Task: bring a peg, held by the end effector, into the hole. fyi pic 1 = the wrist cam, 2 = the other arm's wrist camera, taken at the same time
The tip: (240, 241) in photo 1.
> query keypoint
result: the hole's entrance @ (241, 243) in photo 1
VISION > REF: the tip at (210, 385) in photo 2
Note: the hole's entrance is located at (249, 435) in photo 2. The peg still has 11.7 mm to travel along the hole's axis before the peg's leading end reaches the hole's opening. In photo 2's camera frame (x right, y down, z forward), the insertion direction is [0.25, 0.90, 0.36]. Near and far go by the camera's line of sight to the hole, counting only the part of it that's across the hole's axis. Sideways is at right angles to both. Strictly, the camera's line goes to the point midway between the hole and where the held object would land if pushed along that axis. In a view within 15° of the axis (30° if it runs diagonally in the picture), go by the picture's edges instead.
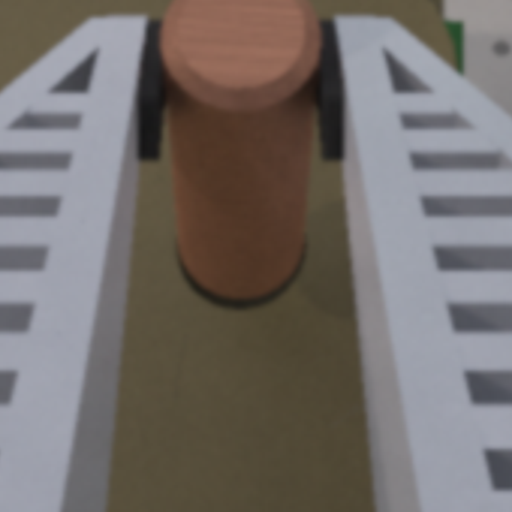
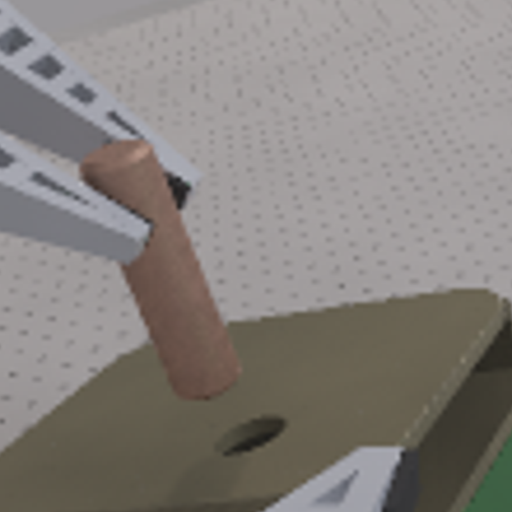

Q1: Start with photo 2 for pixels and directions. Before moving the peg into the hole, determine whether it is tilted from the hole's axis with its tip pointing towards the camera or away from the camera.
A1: Away
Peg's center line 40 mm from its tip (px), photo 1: (240, 68)
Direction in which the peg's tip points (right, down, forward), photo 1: [0.00, 0.55, 0.83]
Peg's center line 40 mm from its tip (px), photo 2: (128, 189)
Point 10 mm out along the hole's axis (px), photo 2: (231, 388)
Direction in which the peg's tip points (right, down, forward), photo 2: [0.21, 0.86, 0.46]
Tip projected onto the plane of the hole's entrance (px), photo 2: (232, 440)
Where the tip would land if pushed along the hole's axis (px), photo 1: (251, 273)
